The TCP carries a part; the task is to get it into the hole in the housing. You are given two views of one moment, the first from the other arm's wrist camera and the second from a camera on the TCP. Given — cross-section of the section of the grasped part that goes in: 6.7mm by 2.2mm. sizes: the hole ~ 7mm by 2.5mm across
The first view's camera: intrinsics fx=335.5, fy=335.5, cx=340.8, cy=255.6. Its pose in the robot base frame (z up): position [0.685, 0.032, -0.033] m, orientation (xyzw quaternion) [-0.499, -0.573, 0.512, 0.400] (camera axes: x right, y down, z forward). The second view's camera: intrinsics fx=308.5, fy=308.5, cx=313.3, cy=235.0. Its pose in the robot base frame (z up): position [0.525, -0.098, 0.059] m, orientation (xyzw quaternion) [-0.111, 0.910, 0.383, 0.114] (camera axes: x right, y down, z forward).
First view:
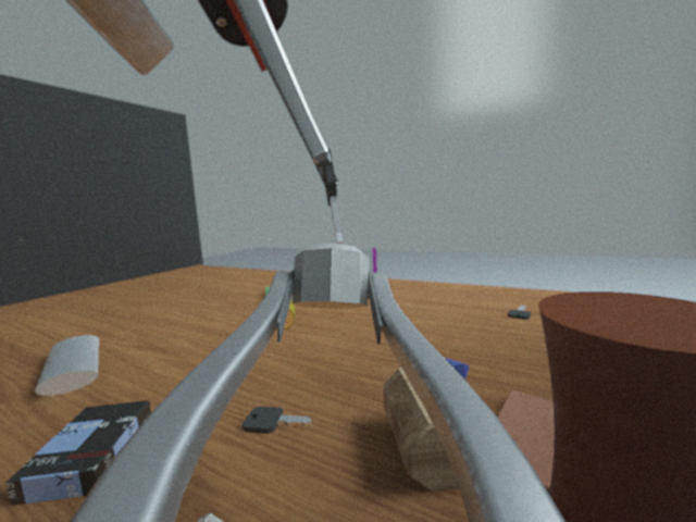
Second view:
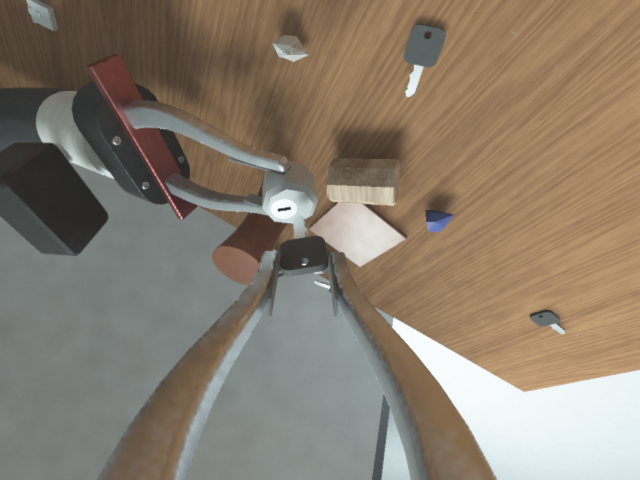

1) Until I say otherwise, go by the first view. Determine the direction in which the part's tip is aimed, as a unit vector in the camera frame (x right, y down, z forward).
[0.16, 0.96, -0.23]
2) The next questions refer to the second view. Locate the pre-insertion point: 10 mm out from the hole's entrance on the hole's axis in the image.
(285, 223)
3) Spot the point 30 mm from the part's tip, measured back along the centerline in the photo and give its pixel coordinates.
(303, 257)
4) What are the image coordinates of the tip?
(300, 217)
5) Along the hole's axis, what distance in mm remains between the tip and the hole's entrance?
4.9 mm
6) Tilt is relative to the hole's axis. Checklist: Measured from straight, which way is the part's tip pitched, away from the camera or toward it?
The tip is pitched 10.5° away from the camera.
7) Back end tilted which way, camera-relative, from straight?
Toward the camera.
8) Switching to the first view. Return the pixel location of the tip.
(339, 242)
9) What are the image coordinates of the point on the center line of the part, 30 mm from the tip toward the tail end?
(328, 175)
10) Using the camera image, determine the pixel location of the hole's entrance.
(333, 249)
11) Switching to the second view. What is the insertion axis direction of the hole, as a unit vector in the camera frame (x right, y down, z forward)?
[-0.11, -0.73, 0.67]
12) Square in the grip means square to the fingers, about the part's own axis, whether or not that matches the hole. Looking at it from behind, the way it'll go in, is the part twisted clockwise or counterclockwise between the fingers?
counterclockwise
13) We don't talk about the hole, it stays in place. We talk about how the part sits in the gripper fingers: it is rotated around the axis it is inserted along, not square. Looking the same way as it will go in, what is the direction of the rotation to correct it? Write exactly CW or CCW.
CW
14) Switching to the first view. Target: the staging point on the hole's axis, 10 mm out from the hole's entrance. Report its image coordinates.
(333, 224)
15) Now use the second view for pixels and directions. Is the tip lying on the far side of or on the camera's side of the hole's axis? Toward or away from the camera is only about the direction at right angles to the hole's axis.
far side
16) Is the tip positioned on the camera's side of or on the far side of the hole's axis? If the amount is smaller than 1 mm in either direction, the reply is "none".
far side
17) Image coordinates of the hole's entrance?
(284, 209)
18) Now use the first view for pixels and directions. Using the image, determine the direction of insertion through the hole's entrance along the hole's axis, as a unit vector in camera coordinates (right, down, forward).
[-0.02, 0.97, -0.24]
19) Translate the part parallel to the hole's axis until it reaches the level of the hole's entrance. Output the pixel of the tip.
(339, 254)
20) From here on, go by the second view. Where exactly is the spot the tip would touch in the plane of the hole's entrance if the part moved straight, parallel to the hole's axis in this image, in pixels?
(299, 210)
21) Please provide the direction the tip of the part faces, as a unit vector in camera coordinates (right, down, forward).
[-0.09, -0.60, 0.80]
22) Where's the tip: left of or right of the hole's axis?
right
